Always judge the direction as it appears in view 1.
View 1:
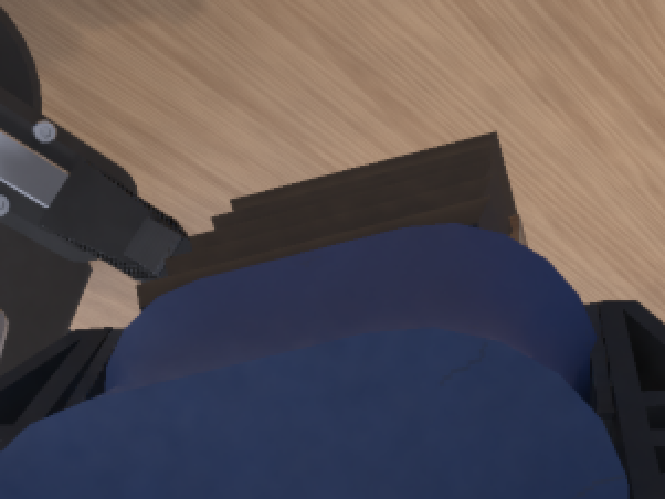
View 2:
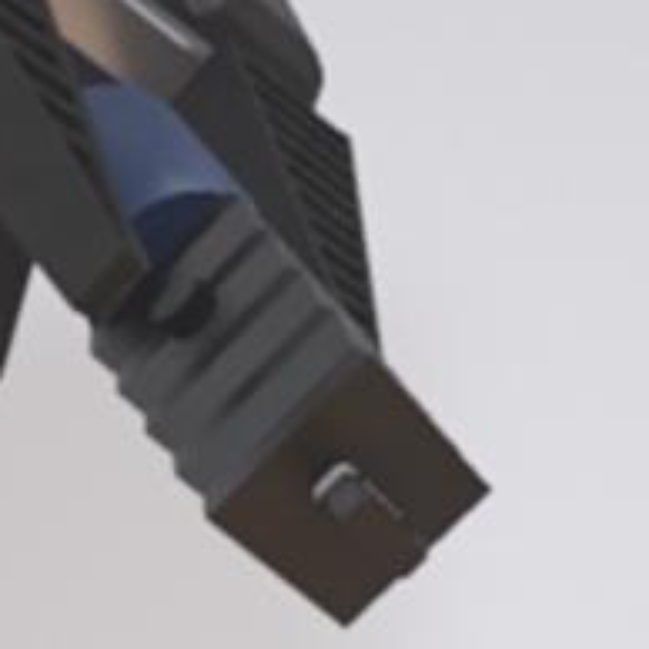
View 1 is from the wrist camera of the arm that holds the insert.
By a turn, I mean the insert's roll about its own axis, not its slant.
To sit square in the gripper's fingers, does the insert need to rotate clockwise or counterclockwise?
clockwise

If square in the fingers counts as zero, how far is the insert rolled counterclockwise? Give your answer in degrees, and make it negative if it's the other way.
11

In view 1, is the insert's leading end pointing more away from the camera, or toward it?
away
